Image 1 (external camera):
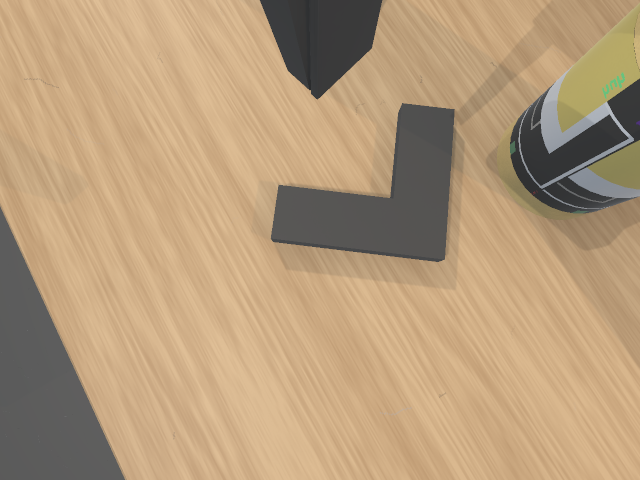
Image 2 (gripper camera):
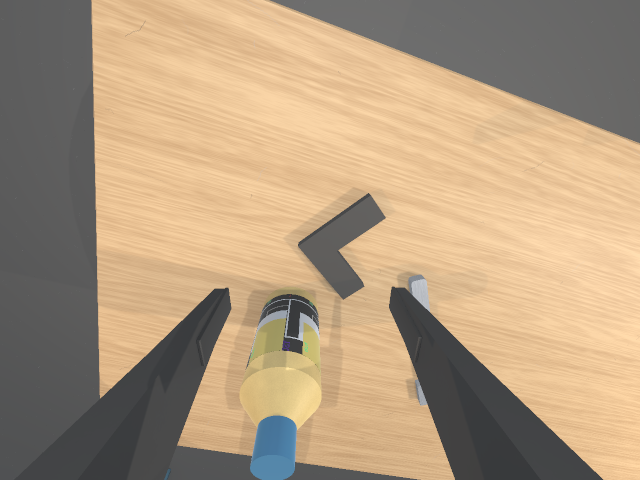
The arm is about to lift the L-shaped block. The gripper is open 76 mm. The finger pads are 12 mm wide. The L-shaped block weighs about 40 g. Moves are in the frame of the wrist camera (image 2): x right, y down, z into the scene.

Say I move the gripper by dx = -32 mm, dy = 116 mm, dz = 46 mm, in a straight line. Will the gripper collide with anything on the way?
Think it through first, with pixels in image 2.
Path of the gripper's tip: (310, 297) to (264, 459)
Height above the table: 152 mm to 152 mm
Nothing is in the way.
Answer: No.
